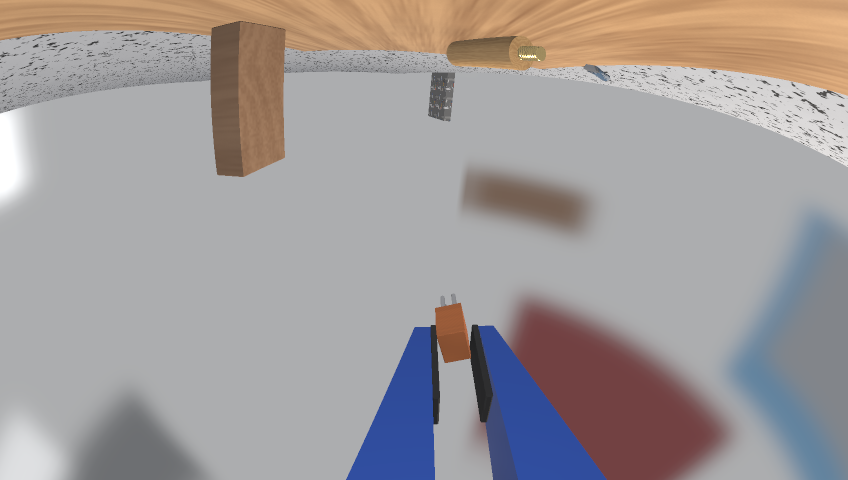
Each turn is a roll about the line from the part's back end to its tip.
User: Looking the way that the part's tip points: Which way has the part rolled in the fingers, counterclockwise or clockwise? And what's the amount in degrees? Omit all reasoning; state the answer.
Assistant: 14° counterclockwise
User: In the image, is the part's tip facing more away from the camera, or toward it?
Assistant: away
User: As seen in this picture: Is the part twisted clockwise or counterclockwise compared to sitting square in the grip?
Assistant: counterclockwise
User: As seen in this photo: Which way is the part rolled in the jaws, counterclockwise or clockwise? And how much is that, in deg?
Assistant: 14° counterclockwise
